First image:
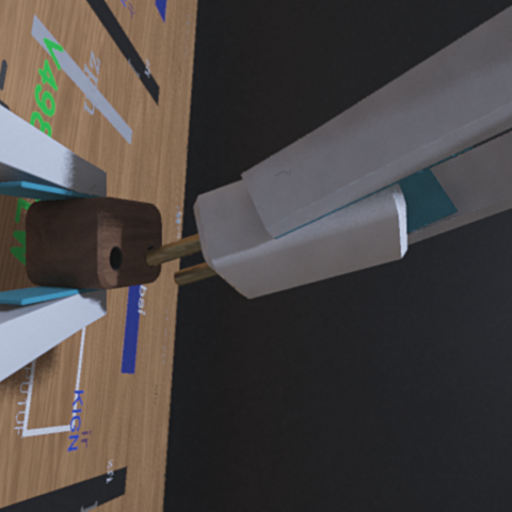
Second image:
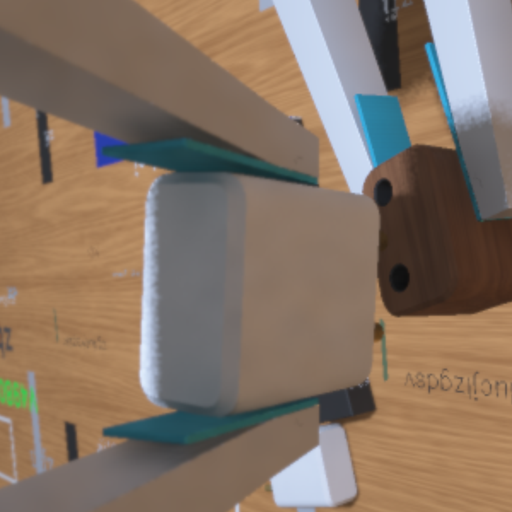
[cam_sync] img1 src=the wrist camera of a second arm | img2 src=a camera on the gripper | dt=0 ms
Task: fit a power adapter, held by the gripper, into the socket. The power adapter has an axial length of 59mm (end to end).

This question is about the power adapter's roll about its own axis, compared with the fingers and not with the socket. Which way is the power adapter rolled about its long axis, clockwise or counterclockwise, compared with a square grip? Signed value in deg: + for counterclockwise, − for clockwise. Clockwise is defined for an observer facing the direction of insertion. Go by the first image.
-4
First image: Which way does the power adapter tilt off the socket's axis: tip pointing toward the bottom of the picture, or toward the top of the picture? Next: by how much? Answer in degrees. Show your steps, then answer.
Tip at [162, 269]
50 mm back along its center line: [352, 211]
If it were straight, that would be at [362, 275]
The difference has a component of 65.7 px toward the top of the picture
At about 4.32 px/mm, that's 65.7 / 4.32 = 15.2 mm
Its back end leans asin(15.2 / 50) = 18° that way, so its tip points toward the bottom of the picture
Answer: 18 deg down
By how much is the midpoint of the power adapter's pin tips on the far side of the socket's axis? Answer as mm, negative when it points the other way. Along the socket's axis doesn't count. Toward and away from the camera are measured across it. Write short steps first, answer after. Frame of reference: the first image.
The first image: tip at [162, 269], socket at [134, 257]
The second image: tip at [378, 287], socket at [391, 234]
Let g be the gap along the axis, d the offset away from the first image's camera, and s the offset downward in the first image
s ≈ 3.2 mm
In the first image it looks 7.7 mm out along the axis: 0.88 g + 0.48 d - 0.01 s = 7.7
In the second image it looks 11.1 mm across the axis (down is positive): 0.95 d + 0.31 s = 11.1
Solving: g = 3.0 mm, d = 10.6 mm
Answer: +10.6
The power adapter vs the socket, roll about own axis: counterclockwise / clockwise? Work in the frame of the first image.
clockwise
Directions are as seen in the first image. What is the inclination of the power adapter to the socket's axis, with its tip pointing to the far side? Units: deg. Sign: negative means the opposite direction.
-5
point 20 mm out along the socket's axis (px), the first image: [207, 258]
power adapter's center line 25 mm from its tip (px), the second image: [311, 289]
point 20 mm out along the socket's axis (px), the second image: [316, 230]
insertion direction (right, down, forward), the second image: [0.78, 0.00, 0.62]
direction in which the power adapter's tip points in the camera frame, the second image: [0.55, -0.02, 0.84]
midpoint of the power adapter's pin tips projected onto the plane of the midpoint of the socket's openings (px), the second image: [388, 287]
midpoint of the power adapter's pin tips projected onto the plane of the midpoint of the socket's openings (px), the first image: [152, 269]
